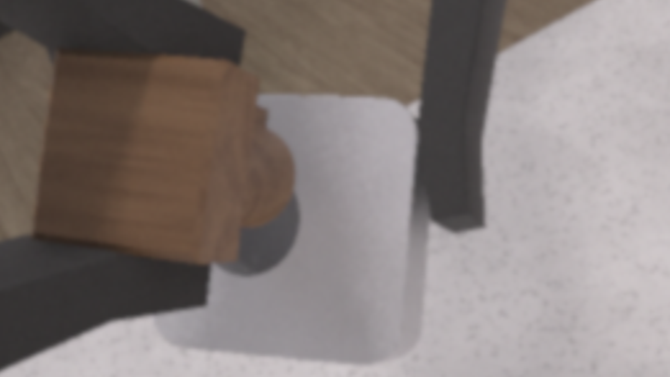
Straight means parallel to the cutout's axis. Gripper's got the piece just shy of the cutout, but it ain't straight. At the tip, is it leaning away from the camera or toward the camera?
Away
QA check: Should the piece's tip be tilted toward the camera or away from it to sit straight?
The tip should be tilted 4° toward the camera.
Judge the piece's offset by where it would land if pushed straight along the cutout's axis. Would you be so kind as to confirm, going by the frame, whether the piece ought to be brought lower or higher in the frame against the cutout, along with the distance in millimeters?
Lower, 7.1 mm
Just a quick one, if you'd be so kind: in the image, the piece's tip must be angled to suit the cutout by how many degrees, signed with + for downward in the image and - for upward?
+3°
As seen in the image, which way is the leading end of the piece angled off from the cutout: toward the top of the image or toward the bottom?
top
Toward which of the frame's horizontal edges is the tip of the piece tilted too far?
Toward the top edge
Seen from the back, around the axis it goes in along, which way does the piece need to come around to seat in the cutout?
Counterclockwise
